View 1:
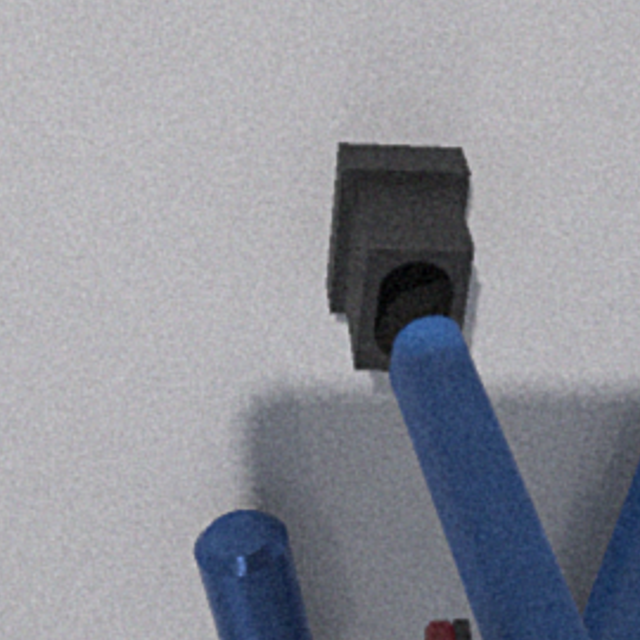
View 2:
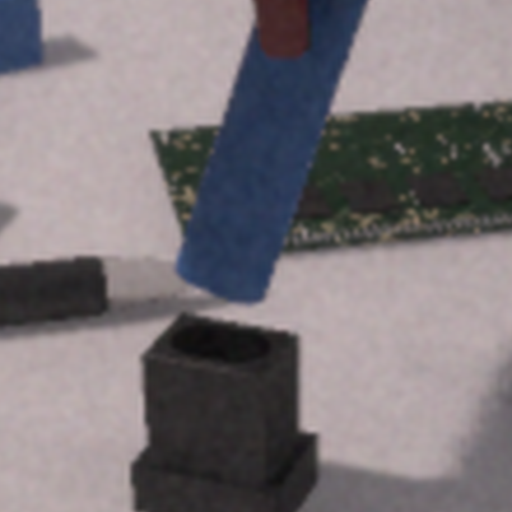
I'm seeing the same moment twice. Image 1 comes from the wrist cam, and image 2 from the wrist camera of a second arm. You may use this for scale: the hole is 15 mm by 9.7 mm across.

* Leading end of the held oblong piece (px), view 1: (422, 351)
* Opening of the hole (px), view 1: (413, 312)
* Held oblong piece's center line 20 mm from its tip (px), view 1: (473, 482)
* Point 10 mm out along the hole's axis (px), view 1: (423, 355)
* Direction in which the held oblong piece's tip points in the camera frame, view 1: [-0.21, -0.73, 0.65]
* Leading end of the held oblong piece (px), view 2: (218, 286)
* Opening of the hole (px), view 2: (220, 342)
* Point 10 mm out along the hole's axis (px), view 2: (217, 281)
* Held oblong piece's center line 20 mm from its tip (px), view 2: (261, 158)
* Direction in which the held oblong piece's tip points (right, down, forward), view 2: [-0.32, 0.86, 0.39]
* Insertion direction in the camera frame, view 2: [-0.01, 0.86, 0.51]
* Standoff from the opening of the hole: 9.1 mm
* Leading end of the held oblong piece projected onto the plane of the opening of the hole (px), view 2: (220, 342)
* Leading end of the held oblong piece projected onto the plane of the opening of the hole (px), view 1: (413, 312)

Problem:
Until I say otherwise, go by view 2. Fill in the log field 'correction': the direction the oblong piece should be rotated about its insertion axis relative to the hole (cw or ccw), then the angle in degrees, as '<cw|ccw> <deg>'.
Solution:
cw 3

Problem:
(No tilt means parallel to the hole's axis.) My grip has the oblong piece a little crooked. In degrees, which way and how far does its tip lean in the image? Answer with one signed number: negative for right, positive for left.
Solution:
19°

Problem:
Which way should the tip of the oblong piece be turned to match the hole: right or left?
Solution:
Right

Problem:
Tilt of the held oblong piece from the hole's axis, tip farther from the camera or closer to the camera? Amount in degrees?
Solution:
4° closer

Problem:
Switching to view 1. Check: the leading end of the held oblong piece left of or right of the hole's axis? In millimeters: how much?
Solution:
0.1 mm right
